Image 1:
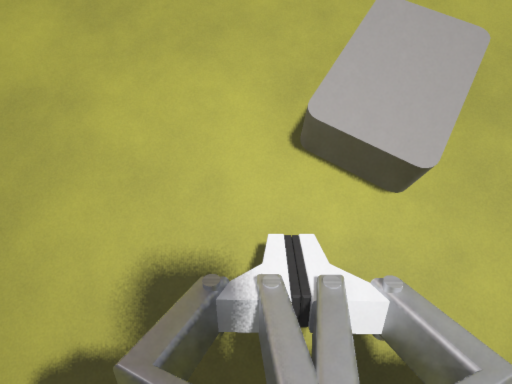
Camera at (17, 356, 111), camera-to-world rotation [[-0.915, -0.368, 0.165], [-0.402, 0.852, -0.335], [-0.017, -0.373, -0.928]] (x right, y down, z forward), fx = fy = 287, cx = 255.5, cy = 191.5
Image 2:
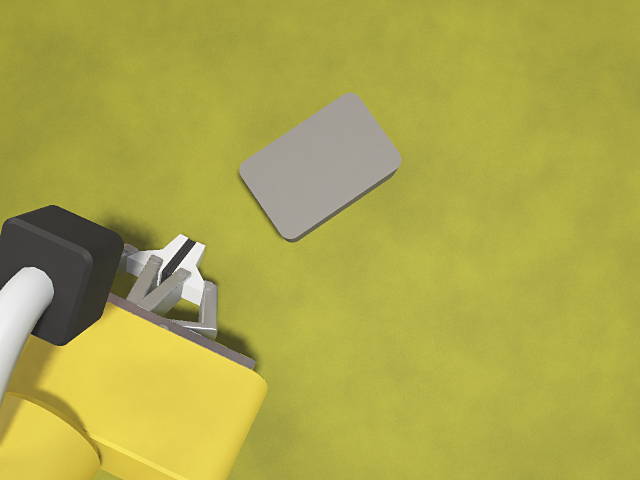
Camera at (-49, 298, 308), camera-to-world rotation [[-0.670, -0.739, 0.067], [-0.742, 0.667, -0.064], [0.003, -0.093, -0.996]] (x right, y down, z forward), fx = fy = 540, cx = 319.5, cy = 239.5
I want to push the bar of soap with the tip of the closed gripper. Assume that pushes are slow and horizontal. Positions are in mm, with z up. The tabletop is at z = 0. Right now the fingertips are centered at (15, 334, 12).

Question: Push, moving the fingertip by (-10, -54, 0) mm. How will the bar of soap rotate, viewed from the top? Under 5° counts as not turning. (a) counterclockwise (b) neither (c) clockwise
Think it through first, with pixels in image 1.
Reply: The push goes from (290, 248) to (361, 134).
In image 1, it goes mostly up.
The center of mass is at (391, 89).
The push's line passes through the center of mass.
Pushing up, through the center of mass, slides it with almost no turn.
Answer: b

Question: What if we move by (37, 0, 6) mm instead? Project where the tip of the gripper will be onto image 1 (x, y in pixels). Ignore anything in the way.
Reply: (192, 202)

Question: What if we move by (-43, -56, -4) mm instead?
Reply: (442, 163)
